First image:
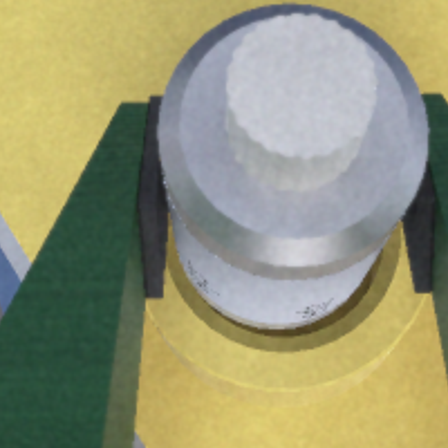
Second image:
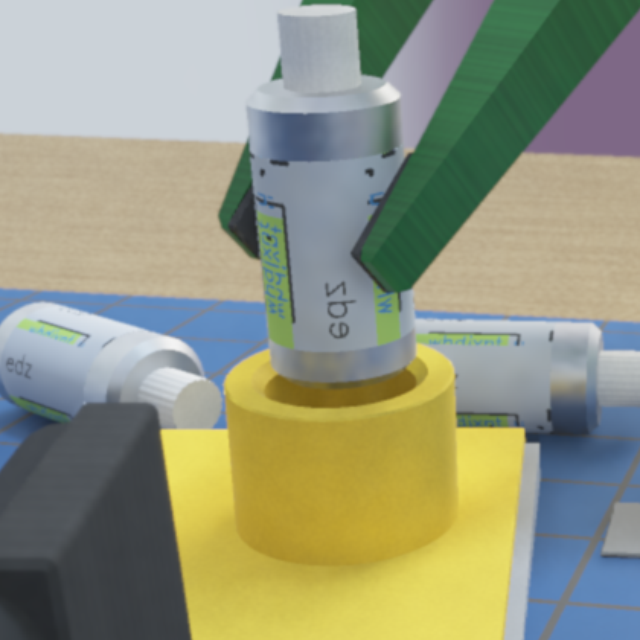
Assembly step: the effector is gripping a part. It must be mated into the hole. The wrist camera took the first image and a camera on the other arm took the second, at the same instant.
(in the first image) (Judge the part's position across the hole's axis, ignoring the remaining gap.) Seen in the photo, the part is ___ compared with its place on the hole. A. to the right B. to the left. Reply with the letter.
B
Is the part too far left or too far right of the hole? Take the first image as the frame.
left
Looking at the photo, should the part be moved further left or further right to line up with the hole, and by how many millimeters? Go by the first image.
Further right, 0.9 mm
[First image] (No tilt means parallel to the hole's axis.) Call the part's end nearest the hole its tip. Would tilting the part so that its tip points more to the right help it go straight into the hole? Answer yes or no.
yes
